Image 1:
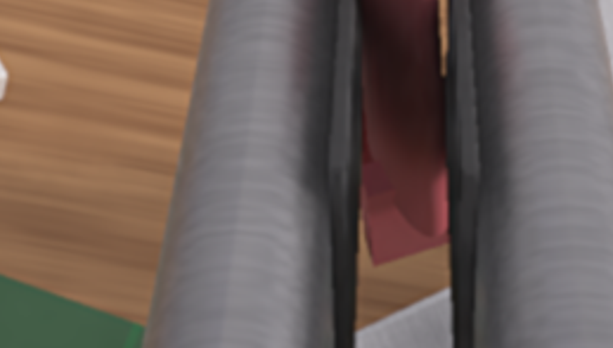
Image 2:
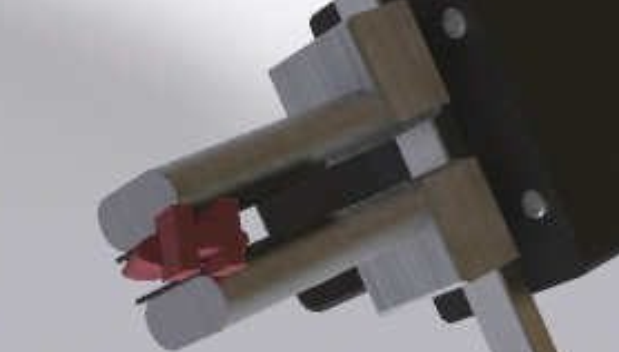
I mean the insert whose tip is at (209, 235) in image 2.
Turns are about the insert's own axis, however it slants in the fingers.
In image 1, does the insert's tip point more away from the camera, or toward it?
Away
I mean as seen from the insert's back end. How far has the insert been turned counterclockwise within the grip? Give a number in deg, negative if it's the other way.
18
